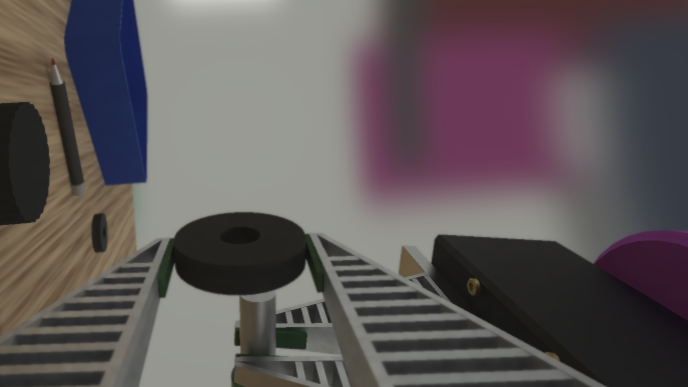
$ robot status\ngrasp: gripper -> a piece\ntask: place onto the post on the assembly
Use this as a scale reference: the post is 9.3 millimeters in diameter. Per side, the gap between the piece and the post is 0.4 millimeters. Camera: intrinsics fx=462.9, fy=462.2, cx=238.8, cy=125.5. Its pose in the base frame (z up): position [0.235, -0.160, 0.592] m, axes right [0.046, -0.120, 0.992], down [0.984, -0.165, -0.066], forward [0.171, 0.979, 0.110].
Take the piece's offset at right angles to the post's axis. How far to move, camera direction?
5 mm away from the camera.
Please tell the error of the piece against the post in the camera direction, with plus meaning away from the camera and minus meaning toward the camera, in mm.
-5 mm
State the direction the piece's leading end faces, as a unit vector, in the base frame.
[1.00, 0.00, -0.02]
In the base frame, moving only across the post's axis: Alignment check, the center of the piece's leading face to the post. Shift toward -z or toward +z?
+z
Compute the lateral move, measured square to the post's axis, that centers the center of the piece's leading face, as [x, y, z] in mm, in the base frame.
[0.1, 4.1, 4.7]
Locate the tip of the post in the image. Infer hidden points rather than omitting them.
(257, 292)
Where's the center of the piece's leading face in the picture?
(240, 261)
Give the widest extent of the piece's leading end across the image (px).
131 px
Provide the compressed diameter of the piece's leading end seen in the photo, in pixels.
60 px
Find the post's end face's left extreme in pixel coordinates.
(239, 292)
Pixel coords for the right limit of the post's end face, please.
(275, 292)
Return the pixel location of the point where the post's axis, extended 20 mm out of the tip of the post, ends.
(256, 217)
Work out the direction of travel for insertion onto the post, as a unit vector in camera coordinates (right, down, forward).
[0.02, 0.99, 0.17]
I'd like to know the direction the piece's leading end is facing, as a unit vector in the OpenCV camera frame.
[0.03, 0.98, 0.17]
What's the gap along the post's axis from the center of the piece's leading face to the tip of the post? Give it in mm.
11 mm
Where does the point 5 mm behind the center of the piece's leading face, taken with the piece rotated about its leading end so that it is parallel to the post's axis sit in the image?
(240, 242)
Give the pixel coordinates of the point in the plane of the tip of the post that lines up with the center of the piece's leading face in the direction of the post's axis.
(241, 302)
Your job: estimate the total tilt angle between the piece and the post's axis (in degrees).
1°
